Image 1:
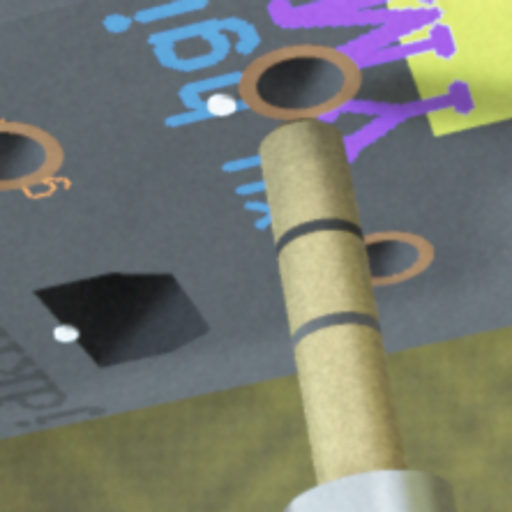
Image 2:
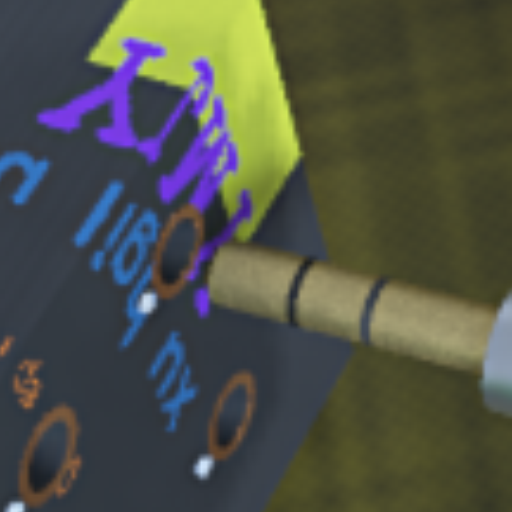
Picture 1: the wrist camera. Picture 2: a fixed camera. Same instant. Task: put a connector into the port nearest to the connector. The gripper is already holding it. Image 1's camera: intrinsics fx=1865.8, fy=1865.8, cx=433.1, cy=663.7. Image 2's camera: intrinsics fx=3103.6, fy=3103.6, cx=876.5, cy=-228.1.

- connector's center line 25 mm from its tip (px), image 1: (356, 442)
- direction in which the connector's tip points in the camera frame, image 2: [-0.95, -0.20, 0.24]
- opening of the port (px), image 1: (300, 83)
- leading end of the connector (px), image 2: (215, 268)
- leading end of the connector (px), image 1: (300, 135)
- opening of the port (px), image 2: (177, 251)
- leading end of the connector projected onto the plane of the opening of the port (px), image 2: (175, 256)
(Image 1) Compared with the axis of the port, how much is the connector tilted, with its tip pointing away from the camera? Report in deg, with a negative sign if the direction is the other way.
0
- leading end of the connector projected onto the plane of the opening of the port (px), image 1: (293, 85)
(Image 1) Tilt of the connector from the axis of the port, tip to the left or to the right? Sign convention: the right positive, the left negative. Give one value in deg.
-2
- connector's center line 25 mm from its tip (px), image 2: (459, 332)
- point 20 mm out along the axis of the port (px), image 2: (366, 308)
